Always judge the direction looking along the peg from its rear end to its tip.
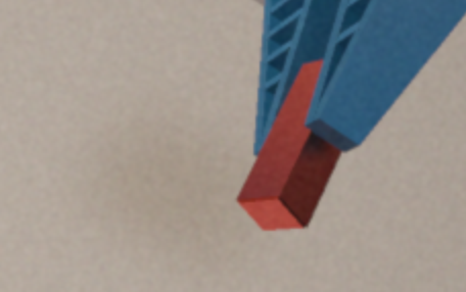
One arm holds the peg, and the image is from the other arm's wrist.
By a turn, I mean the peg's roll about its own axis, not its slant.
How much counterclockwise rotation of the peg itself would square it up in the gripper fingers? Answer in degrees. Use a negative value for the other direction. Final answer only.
-19

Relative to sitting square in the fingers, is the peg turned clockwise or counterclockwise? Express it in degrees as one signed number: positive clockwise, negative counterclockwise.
-19
